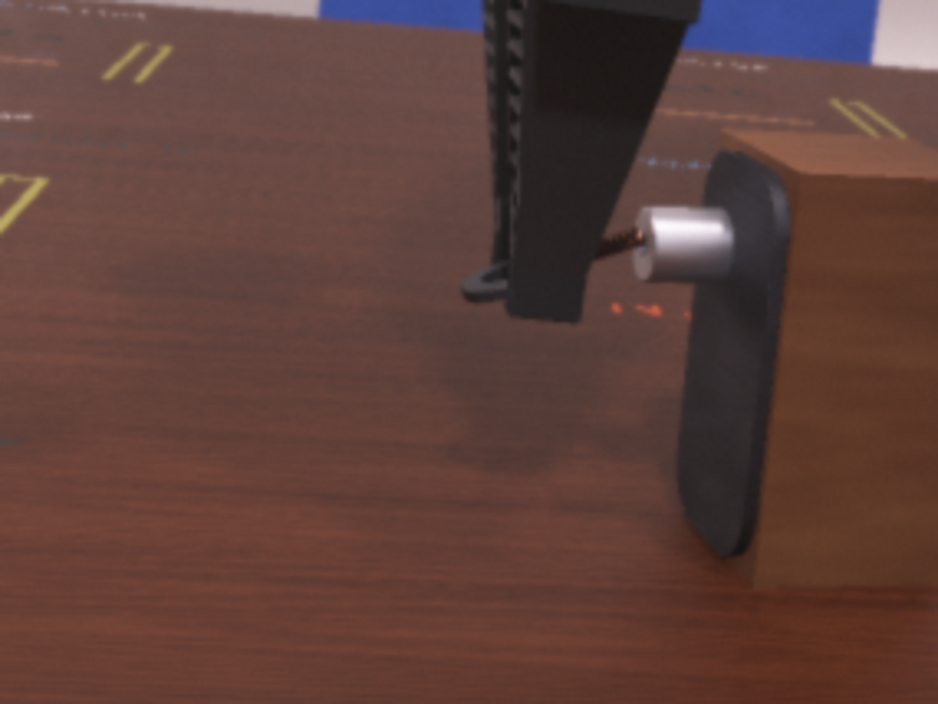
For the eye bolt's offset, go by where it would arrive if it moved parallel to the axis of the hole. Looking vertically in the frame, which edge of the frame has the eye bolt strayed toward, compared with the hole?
The top edge
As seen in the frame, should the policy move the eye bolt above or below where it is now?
Below
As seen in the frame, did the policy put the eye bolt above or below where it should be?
Above
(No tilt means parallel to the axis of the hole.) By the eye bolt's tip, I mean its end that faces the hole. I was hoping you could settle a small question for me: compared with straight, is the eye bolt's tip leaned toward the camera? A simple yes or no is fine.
Yes
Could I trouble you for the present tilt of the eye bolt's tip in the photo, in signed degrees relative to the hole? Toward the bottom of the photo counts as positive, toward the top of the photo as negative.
-19.1°
